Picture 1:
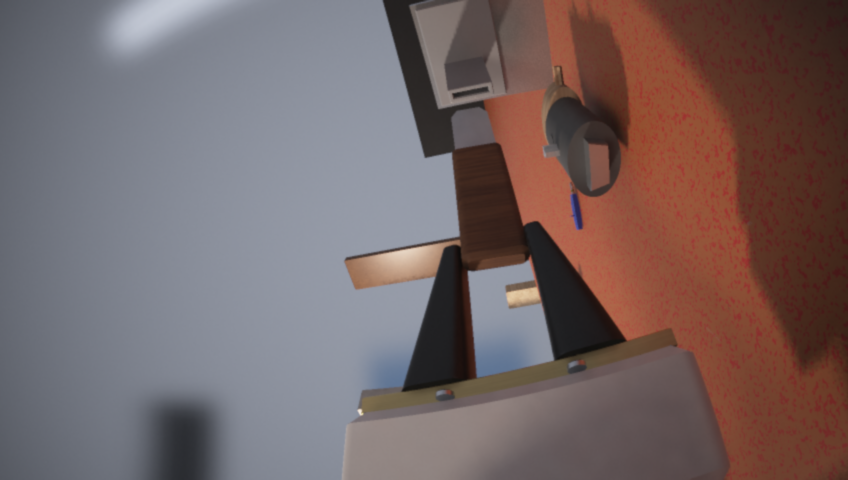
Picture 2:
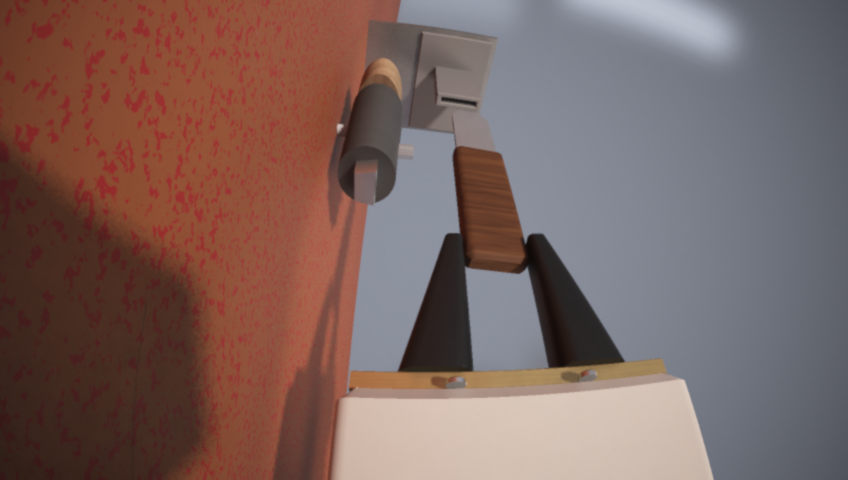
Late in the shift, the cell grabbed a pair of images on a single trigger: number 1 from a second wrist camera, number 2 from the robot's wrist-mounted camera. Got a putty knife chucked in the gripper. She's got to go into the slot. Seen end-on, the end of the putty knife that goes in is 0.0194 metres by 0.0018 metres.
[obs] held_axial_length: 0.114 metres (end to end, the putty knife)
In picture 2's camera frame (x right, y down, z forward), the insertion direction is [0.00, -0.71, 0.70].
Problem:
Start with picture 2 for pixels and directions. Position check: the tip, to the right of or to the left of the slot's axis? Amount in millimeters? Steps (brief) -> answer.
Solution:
Tip at (468, 112), slot at (458, 102)
Gap along the axis ≈ 17.2 mm
Pushed straight in, it lands at (465, 99)
Its miss has a component of 7.6 px to the right
Scale that way ≈ 1.7 px/mm
Offset = 7.6 / 1.7 = 4.5 mm
Answer: Right, 4.5 mm

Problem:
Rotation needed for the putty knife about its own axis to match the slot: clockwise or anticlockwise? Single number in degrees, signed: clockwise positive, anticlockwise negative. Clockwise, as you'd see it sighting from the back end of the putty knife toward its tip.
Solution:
-2

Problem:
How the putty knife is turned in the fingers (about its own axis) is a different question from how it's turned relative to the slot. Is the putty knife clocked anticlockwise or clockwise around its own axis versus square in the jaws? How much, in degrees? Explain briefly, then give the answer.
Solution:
Across its tip, its midline runs from (457, 110) to (479, 114)
Square in the fingers, that would run from (457, 112) to (479, 112)
So it's rolled about 10° clockwise
Answer: Clockwise, 10°
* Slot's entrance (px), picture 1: (471, 92)
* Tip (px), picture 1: (468, 109)
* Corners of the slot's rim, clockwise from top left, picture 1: (453, 93), (488, 86), (489, 91), (454, 98)
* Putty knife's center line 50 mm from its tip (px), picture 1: (477, 158)
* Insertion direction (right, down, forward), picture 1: [0.00, -0.71, 0.70]
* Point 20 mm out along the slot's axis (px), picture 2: (461, 117)
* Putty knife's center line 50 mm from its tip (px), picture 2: (478, 161)
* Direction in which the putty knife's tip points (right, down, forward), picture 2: [0.00, -0.71, 0.70]
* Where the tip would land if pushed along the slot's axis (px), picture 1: (465, 97)
